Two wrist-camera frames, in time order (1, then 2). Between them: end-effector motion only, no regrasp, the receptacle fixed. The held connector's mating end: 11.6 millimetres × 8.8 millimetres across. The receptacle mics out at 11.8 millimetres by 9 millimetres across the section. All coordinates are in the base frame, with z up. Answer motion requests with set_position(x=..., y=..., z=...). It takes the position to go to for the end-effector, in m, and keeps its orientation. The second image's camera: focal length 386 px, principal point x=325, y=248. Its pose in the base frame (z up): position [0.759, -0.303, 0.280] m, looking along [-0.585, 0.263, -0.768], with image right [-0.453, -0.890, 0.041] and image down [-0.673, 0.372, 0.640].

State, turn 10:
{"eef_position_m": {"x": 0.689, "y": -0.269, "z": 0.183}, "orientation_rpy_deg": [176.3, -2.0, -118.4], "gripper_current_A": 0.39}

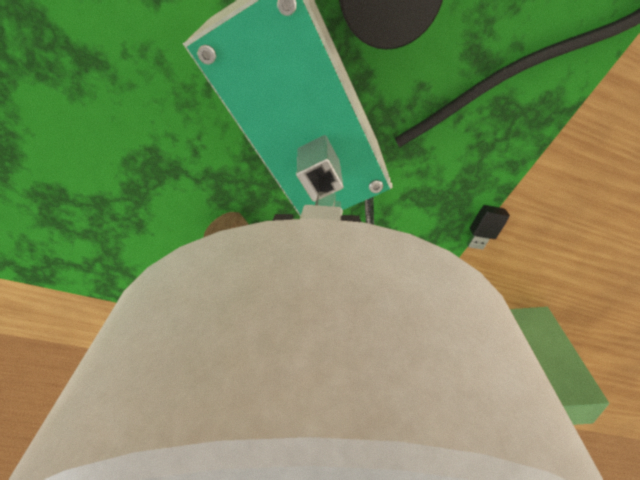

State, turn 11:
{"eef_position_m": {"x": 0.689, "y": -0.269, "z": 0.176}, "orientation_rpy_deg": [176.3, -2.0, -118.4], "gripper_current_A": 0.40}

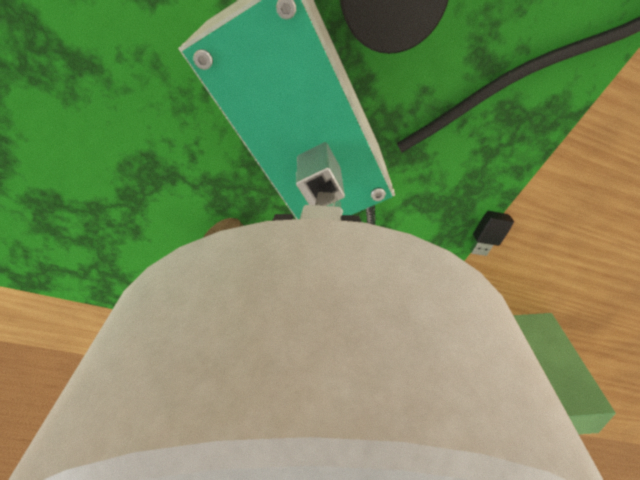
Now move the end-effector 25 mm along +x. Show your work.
Now at {"x": 0.689, "y": -0.269, "z": 0.176}
Move by {"x": 0.025, "y": 0.000, "z": 0.000}
x: 0.689 + 0.025 = 0.714
y: -0.269 + 0.000 = -0.269
z: 0.176 + 0.000 = 0.176
Final answer: set_position(x=0.714, y=-0.269, z=0.176)
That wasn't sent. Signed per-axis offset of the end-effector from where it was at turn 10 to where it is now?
{"x": 0.000, "y": 0.000, "z": -0.007}
